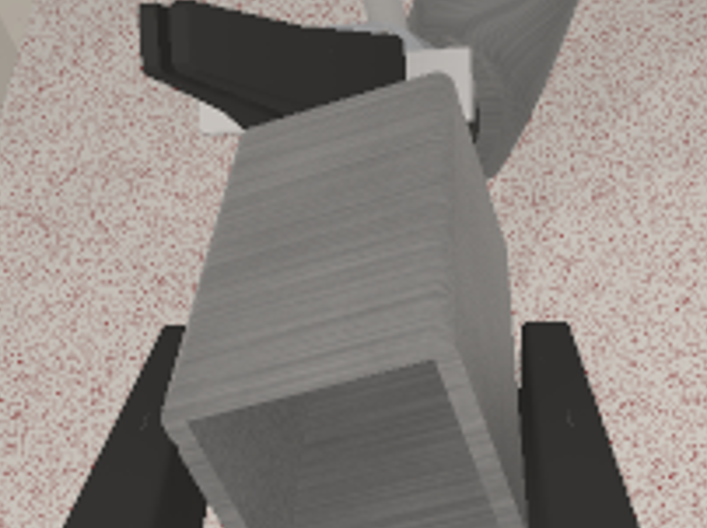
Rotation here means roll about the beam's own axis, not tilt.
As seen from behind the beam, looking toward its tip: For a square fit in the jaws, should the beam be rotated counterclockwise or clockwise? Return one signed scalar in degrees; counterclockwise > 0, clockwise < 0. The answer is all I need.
-17

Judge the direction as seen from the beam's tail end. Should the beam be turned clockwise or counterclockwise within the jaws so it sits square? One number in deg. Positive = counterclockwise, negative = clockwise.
-17

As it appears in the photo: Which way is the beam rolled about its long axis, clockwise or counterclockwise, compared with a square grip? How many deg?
Counterclockwise, 17°
